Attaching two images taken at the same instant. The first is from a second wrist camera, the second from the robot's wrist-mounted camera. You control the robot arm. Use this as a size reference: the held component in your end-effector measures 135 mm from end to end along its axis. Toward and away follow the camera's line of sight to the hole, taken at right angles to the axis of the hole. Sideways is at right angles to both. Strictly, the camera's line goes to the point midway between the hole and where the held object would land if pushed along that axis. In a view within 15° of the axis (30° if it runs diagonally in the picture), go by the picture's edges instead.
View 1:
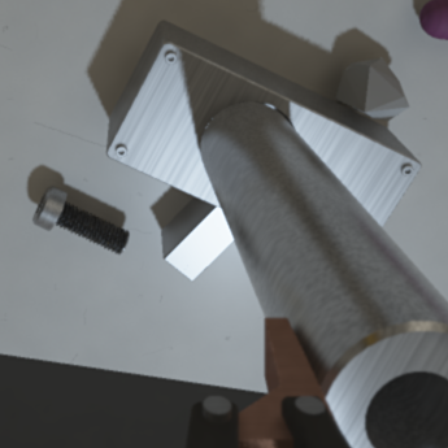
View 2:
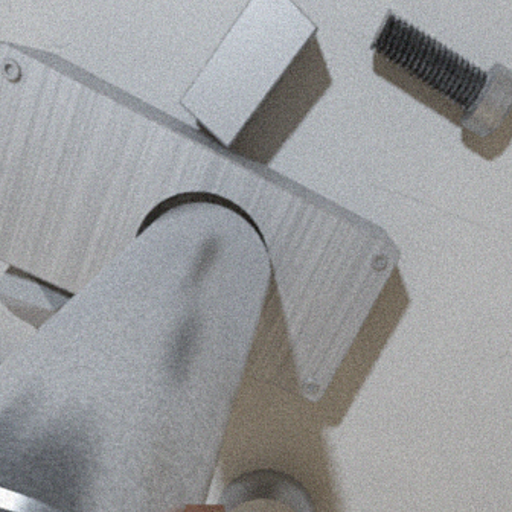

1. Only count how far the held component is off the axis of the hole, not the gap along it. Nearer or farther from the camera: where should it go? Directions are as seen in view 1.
farther

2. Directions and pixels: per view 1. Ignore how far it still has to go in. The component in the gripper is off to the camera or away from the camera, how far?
To the camera, 1.9 mm.

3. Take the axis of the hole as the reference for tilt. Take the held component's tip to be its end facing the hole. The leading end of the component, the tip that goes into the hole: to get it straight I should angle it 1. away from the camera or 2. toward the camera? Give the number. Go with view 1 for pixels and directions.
2

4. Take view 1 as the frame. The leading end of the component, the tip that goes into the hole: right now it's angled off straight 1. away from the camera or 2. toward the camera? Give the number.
1

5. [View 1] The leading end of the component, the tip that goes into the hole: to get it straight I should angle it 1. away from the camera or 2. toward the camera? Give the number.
2

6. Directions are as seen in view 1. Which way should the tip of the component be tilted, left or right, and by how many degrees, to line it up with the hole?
Right, 4 degrees

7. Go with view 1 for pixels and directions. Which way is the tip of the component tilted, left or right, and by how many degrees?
Left, 4 degrees
